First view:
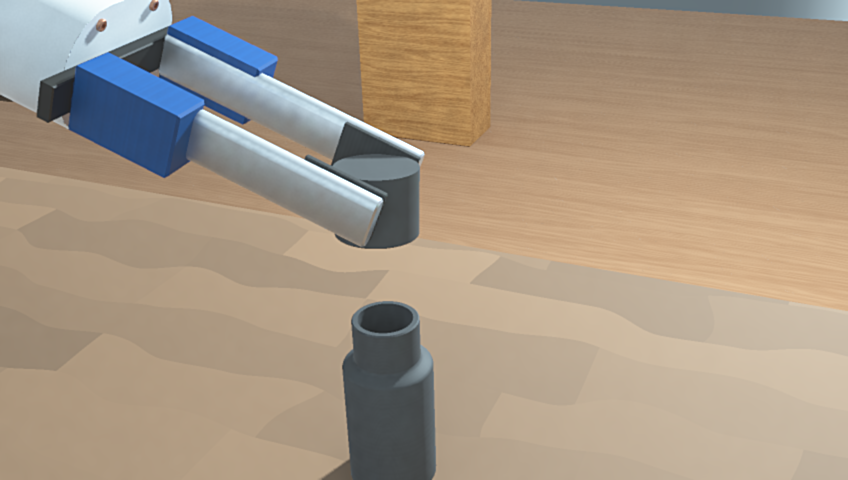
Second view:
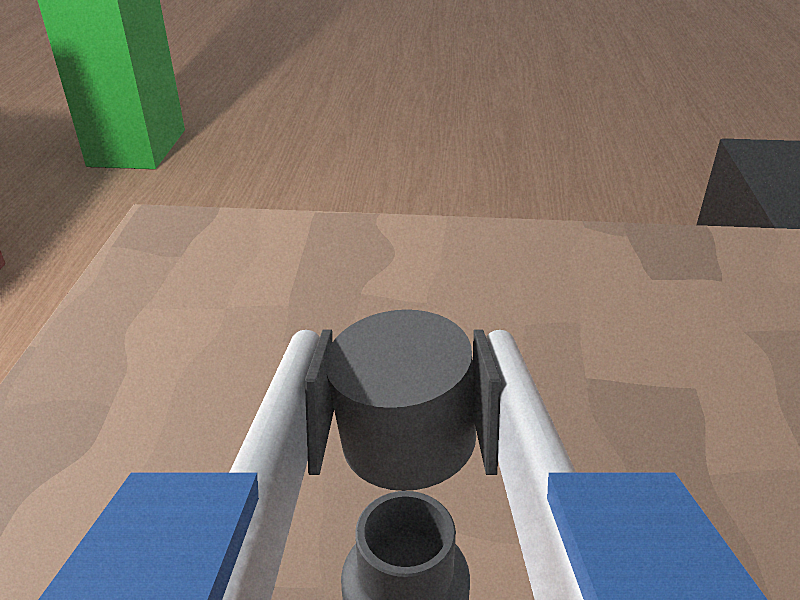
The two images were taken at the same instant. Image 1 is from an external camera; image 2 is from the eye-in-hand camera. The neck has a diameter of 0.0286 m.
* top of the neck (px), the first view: [385, 317]
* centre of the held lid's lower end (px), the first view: [377, 233]
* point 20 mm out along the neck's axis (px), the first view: [382, 276]
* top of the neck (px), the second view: [405, 530]
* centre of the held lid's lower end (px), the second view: [409, 437]
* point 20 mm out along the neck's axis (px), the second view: [405, 484]
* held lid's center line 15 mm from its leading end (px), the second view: [403, 394]
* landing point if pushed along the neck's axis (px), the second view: [408, 533]
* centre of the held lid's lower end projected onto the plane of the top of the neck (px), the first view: [381, 318]

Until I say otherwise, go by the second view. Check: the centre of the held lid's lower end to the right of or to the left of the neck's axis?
right

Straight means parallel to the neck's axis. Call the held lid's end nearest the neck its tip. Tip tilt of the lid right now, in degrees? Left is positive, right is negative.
-5°

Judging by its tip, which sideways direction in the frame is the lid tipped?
Right

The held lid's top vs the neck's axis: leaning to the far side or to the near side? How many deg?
0°

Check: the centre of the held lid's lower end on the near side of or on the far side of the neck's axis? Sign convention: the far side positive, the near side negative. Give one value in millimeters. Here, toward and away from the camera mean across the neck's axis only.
-1.1

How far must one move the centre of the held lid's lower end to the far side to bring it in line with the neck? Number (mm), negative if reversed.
1.1
